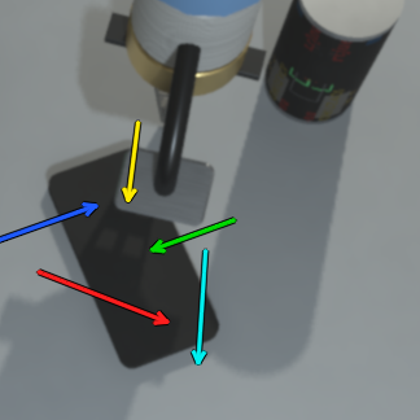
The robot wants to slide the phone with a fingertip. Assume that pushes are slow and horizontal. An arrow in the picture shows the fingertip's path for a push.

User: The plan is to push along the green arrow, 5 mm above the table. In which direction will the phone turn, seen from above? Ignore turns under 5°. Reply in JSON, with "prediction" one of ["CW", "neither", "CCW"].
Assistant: {"prediction": "neither"}
